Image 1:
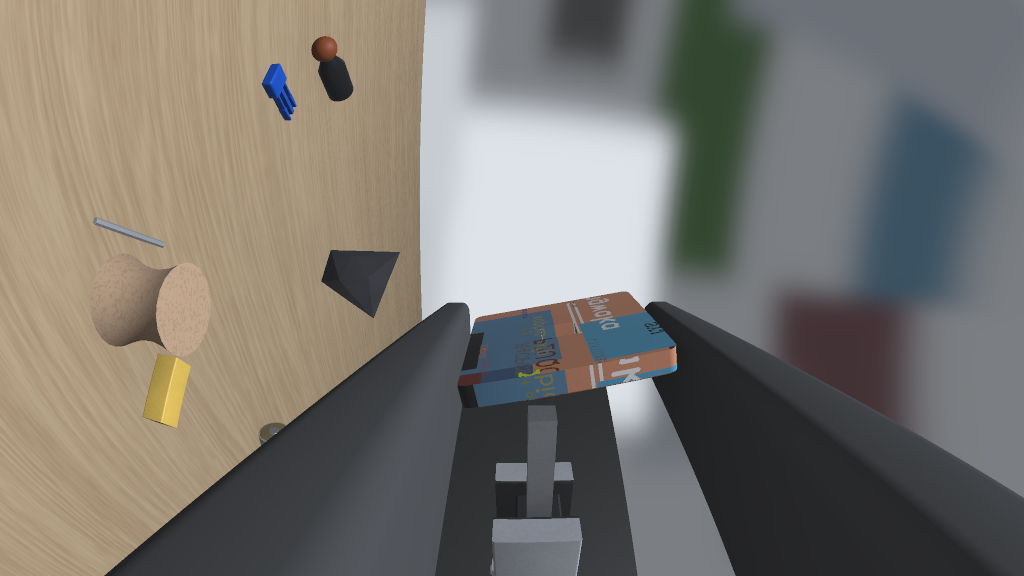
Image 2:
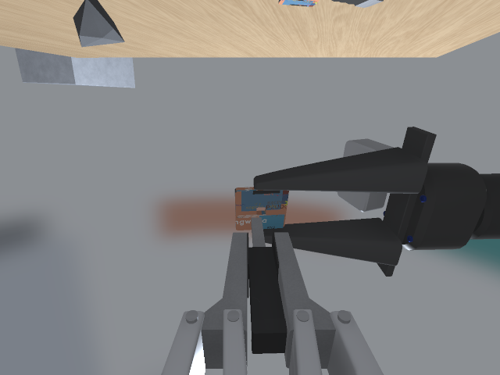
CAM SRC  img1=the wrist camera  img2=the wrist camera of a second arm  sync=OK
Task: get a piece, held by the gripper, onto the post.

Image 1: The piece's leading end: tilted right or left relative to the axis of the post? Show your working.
Leading end at [561, 350]
10 mm back along its center line: [554, 306]
If it were straight, that would be at [563, 307]
The difference has a component of 8.8 px left
At about 4.83 px/mm, that's 8.8 / 4.83 = 1.8 mm
Its tail end leans asin(1.8 / 10) = 10° that way, so its leading end points right
=> Right
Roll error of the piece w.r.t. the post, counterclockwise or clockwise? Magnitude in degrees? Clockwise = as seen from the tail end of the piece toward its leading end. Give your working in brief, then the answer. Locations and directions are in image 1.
Across its leading end, its midline runs from [472, 365] to [650, 334]
Matched to the post, that would run from [472, 365] to [650, 334]
So it's rolled about 0°
=> 0°
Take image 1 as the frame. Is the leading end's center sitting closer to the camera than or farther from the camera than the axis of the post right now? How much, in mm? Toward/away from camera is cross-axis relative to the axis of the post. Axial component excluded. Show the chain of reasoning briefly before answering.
Image 1: leading end at [561, 350], post at [542, 413]
Image 2: leading end at [261, 211], post at [256, 221]
Let g be the gap along the axis, d the offset away from image 1's camera, and s the offset to the right in image 1
s ≈ 3.9 mm
In image 1 it looks 13.5 mm out along the axis: 0.83 g + 0.56 d - 0.01 s = 13.5
In image 2 it looks 4.7 mm across the axis (right is positive): -1.0 d - 0.01 s = 4.7
Solving: g = 19.5 mm, d = -4.7 mm
=> Closer, 4.7 mm
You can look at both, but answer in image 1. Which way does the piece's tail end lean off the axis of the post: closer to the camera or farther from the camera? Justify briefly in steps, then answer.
If it were straight, the piece would be seen about 64° from end-on
It's seen about 67° from end-on
Its tail end leans 67 - 64 = 3° farther from the camera, so its leading end points closer to the camera
=> Farther
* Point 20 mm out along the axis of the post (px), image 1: [544, 339]
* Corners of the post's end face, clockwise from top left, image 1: [527, 405], [555, 405], [557, 420], [528, 421]
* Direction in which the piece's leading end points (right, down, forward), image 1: [0.18, 0.95, 0.24]
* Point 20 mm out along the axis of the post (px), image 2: [254, 206]
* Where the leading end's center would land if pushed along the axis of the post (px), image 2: [263, 225]
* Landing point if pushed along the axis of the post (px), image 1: [558, 424]
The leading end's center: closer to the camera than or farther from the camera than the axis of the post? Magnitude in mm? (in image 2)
Farther, 4.1 mm
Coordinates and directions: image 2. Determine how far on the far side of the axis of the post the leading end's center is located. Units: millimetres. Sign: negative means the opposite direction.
4.1
